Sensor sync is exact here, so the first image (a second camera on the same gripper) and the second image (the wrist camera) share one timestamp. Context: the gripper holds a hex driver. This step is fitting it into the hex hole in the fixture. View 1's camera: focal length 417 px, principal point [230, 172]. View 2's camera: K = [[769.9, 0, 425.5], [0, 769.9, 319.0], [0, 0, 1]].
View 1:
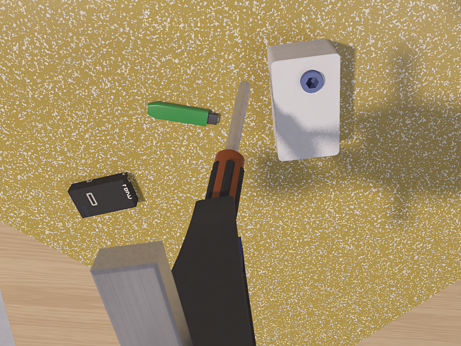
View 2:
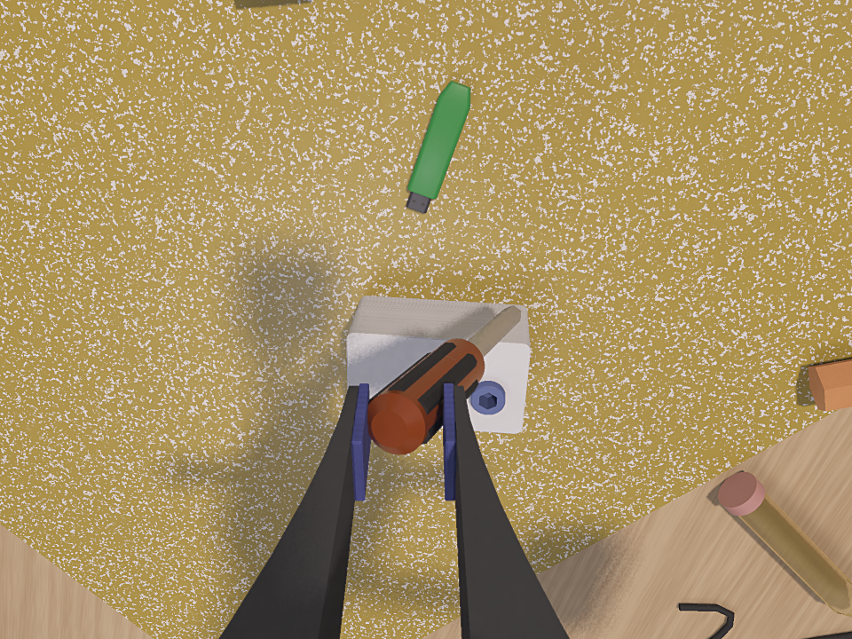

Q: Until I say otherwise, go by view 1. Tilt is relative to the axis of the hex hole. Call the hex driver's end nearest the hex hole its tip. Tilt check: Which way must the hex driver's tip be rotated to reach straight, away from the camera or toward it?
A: The tip must be rotated 14.7° away from the camera.
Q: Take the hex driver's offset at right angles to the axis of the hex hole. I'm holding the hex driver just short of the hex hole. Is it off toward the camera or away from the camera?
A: It's off toward the camera.
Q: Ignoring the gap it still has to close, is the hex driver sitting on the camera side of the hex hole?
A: Yes
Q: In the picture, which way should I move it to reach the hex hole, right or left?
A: right
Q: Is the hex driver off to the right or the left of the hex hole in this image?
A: The left
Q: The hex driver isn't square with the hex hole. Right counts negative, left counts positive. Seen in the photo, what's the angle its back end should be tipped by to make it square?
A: -13.9°
